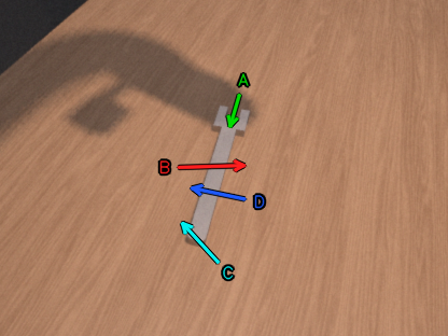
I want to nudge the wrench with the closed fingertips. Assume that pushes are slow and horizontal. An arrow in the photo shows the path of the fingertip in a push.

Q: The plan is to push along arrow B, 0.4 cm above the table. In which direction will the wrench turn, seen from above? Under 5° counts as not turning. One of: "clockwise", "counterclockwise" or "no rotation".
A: counterclockwise
